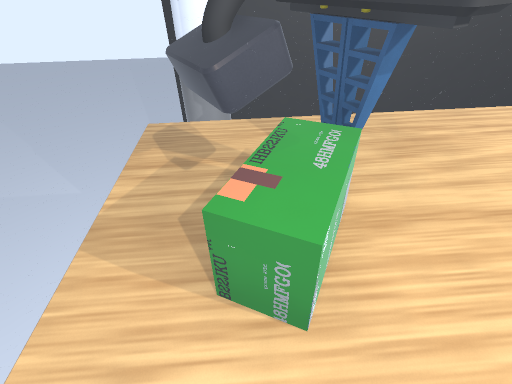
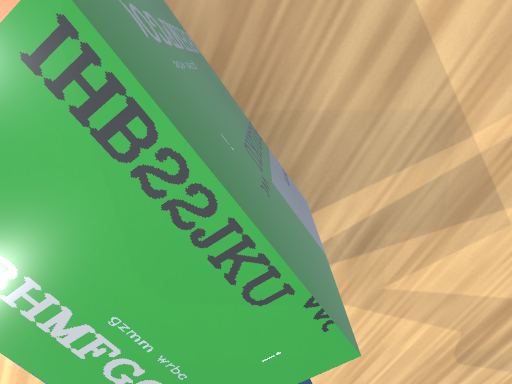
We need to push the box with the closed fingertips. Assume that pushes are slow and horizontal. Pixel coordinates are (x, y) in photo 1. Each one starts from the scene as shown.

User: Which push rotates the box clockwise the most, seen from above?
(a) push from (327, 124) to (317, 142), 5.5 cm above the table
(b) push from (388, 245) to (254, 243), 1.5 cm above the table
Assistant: (b)
